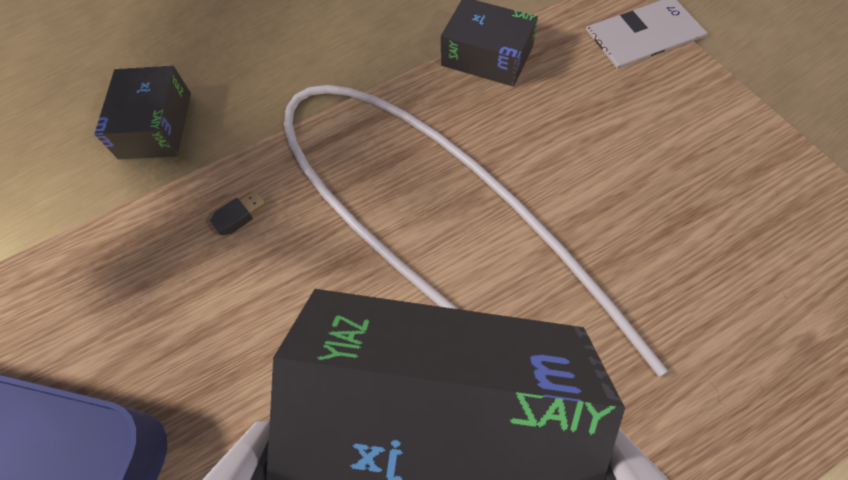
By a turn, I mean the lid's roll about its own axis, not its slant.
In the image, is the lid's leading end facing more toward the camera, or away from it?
Away
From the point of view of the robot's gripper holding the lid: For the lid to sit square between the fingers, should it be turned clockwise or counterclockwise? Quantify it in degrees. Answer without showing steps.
9 degrees counterclockwise
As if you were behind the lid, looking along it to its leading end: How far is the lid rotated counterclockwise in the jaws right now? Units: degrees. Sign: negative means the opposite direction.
-9
